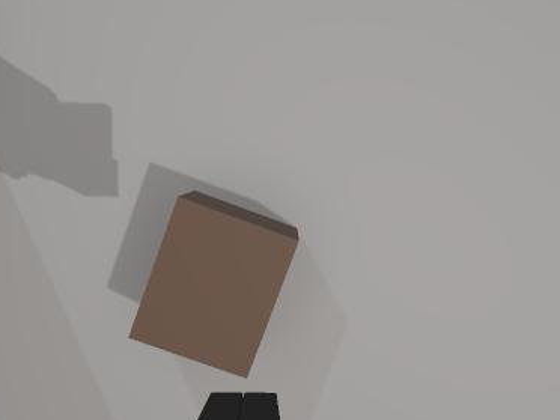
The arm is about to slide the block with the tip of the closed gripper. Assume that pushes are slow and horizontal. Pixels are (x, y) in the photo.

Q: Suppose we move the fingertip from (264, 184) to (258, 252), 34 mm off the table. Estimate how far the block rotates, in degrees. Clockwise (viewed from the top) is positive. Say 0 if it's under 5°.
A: 12
